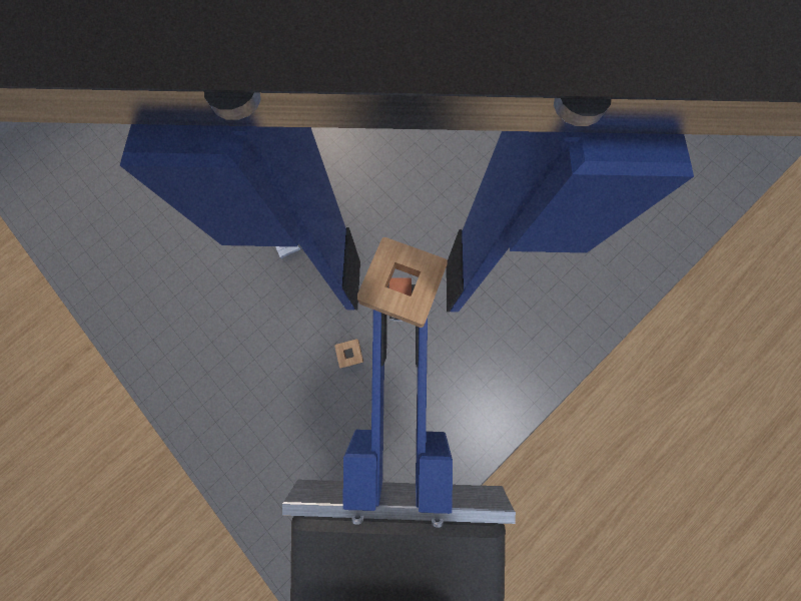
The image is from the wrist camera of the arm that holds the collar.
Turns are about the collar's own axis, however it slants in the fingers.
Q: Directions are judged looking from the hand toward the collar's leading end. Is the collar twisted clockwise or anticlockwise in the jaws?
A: Clockwise
